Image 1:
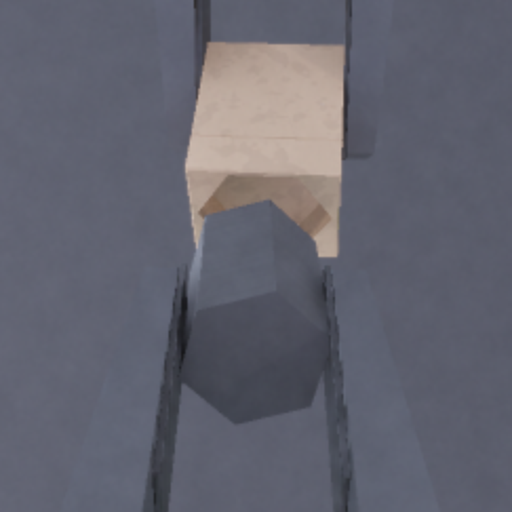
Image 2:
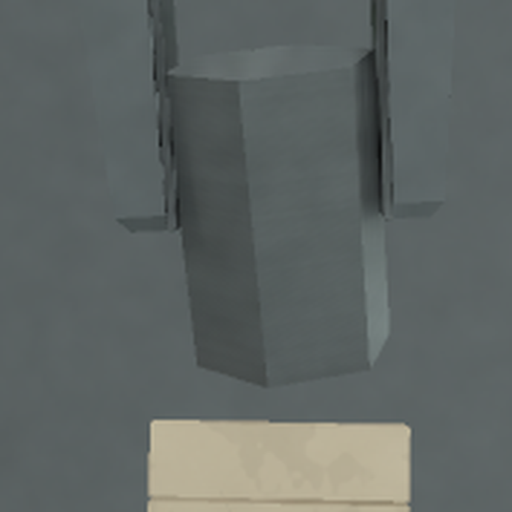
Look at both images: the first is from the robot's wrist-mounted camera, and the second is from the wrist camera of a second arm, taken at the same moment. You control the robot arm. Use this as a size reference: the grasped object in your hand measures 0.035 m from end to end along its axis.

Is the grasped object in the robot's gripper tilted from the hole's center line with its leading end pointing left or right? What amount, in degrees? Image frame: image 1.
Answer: 3° left
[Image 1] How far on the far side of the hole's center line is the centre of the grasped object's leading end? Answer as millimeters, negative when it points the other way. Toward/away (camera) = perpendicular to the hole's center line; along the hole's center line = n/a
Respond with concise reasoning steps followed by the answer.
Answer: Image 1: leading end at [252, 257], hole at [264, 215]
Image 2: leading end at [295, 349], hole at [280, 425]
Let g be the gap along the axis, d the offset away from image 1's camera, and s the offset to the right in image 1
s ≈ -1.5 mm
In image 1 it looks 8.0 mm out along the axis: 0.77 g + 0.64 d = 8.0
In image 2 it looks 9.5 mm out along the axis: 1.0 g - 0.03 d = 9.5
Solving: g = 9.5 mm, d = 1.0 mm
Answer: 1.0
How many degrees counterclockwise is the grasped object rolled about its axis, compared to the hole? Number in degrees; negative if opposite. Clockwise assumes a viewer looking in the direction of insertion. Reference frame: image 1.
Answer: 14
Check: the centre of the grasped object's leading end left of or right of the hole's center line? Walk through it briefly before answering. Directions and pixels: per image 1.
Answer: Leading end at [252, 257], hole at [264, 215]
Gap along the axis ≈ 9.5 mm
Pushed straight in, it lands at [256, 218]
Its miss has a component of 7.6 px left
Scale that way ≈ 5.09 px/mm
Offset = 7.6 / 5.09 = 1.5 mm
Answer: left
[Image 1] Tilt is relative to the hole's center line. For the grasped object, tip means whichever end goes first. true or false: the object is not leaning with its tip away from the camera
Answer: false
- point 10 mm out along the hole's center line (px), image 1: [260, 256]
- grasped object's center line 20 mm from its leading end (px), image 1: [253, 310]
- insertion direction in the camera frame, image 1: [0.08, -0.72, 0.69]
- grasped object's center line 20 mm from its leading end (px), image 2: [281, 191]
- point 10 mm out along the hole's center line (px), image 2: [282, 344]
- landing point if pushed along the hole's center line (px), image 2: [293, 425]
